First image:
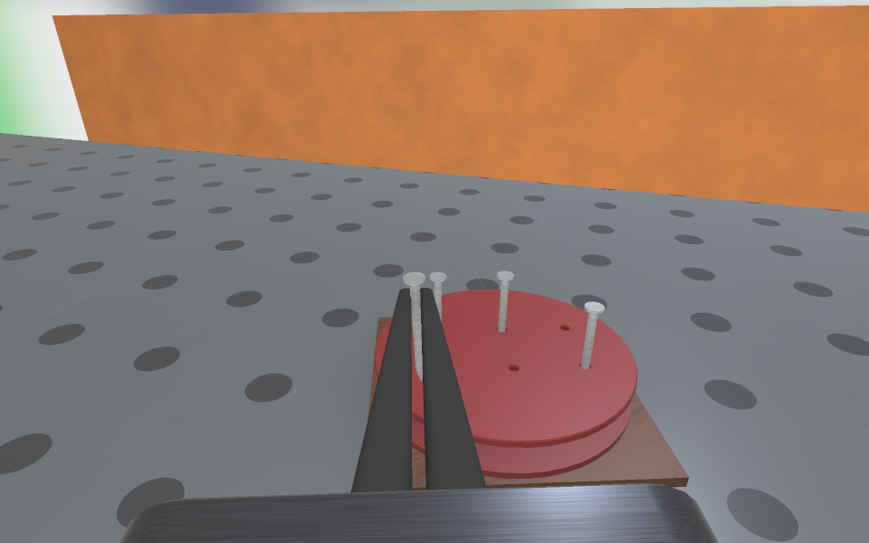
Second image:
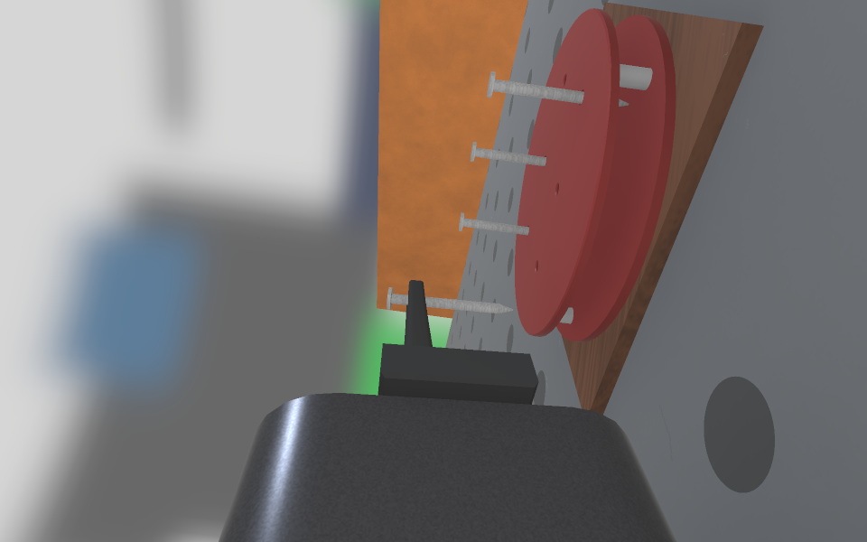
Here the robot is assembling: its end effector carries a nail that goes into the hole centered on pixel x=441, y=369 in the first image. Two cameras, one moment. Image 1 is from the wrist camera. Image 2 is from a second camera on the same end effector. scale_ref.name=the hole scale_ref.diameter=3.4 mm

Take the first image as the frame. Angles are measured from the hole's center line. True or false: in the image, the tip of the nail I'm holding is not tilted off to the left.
True
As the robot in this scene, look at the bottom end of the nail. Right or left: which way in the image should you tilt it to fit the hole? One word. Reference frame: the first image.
left
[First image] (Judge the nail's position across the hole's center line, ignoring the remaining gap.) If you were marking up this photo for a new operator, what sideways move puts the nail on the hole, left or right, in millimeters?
Right, 6.7 mm
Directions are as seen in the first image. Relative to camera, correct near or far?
Far
